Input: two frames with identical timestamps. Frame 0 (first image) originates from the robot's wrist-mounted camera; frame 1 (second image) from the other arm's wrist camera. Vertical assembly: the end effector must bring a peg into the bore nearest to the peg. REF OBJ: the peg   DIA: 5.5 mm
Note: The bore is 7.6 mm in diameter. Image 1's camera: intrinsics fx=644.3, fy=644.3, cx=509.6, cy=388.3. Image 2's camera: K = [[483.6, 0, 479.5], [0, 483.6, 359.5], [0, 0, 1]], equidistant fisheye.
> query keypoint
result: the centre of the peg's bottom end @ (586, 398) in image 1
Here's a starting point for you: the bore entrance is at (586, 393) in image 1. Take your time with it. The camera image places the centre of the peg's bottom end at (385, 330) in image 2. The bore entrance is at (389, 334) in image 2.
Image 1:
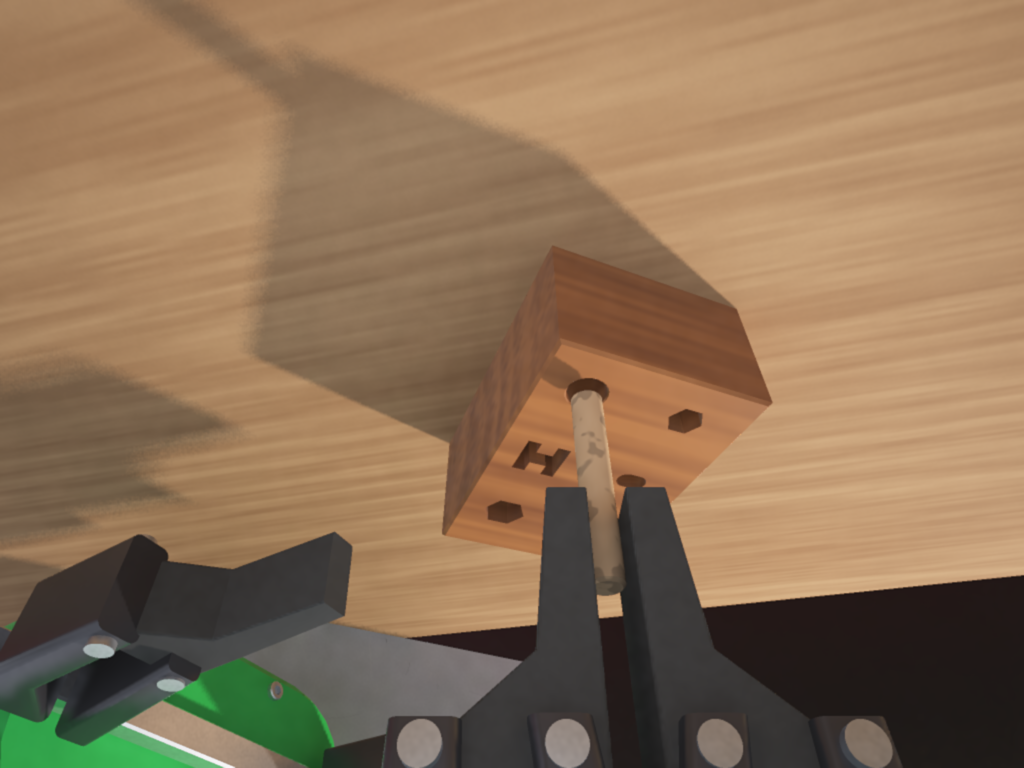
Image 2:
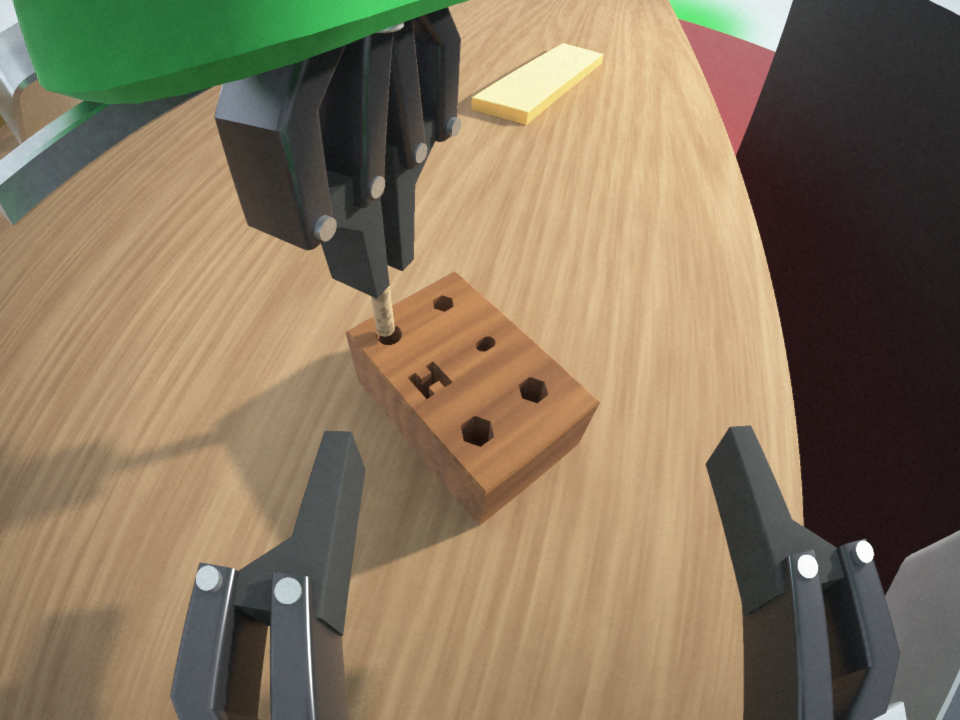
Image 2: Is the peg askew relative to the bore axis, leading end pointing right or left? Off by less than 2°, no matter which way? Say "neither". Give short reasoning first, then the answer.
Leading end at (385, 330)
10 mm back along its center line: (382, 308)
If it were straight, that would be at (382, 308)
The difference has a component of 0.2 px right
At about 3.51 px/mm, that's 0.2 / 3.51 = 0.1 mm
Its back end leans asin(0.1 / 10) = 1° that way, so its leading end points left
Final answer: neither
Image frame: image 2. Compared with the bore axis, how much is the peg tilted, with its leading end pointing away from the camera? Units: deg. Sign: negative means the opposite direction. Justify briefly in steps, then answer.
If it were straight, the peg would be seen about 40° from end-on
It's seen about 40° from end-on
Its back end leans 40 - 40 = 0°
Final answer: 0
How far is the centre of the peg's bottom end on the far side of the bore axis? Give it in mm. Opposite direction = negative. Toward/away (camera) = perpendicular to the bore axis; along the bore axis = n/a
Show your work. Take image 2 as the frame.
Image 2: leading end at (385, 330), bore at (389, 334)
Image 1: leading end at (586, 398), bore at (586, 393)
Let g be the gap along the axis, d the offset away from image 2's camera, and s the offset to the right in image 2
s ≈ -0.8 mm
In image 2 it looks 1.5 mm out along the axis: 0.63 g + 0.77 d = 1.5
In image 1 it looks 0.9 mm out along the axis: 0.73 g - 0.36 d + 0.58 s = 0.9
Solving: g = 2.0 mm, d = 0.3 mm
Final answer: +0.3
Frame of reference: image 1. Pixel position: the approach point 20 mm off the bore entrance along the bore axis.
(597, 484)
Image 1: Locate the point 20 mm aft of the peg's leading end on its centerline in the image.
(596, 492)
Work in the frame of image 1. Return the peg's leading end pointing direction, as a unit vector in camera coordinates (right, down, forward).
[0.00, -0.72, 0.69]
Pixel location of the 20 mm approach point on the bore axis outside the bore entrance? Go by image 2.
(382, 288)
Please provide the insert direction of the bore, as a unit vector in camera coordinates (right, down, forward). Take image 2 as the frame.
[-0.05, 0.58, 0.81]
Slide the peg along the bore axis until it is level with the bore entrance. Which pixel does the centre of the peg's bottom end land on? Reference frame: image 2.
(386, 334)
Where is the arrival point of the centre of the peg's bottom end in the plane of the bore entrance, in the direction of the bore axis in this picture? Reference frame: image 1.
(585, 390)
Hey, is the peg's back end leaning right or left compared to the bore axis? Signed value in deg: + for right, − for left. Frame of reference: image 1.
0
